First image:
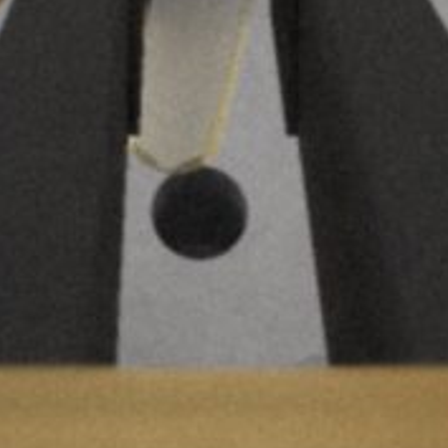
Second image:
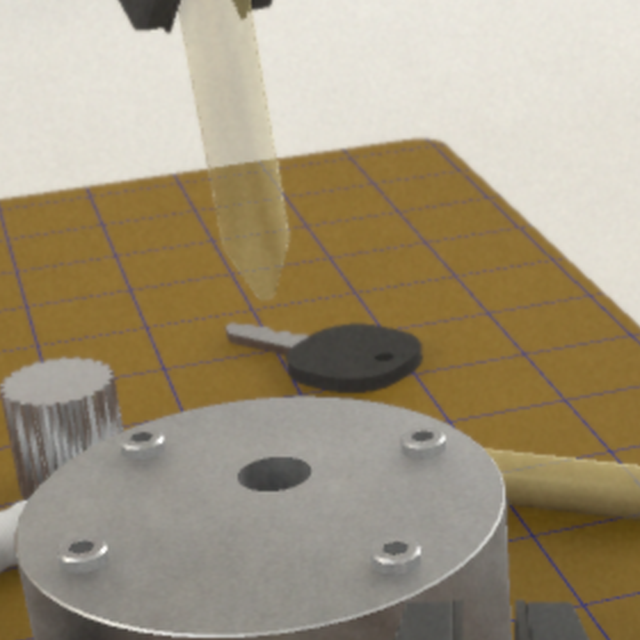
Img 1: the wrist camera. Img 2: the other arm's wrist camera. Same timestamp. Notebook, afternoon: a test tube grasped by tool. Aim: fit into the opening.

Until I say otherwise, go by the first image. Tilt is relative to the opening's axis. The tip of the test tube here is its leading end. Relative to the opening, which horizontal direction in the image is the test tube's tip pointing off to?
Left
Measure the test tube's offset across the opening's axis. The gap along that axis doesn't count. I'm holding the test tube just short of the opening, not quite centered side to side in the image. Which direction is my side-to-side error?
Leftward.
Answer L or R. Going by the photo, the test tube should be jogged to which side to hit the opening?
R
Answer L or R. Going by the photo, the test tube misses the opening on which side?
L
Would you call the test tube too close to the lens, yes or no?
Yes
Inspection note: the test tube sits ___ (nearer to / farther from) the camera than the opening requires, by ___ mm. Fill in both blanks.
Nearer to, 3.5 mm
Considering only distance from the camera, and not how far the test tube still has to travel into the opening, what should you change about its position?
Move it farther from the camera
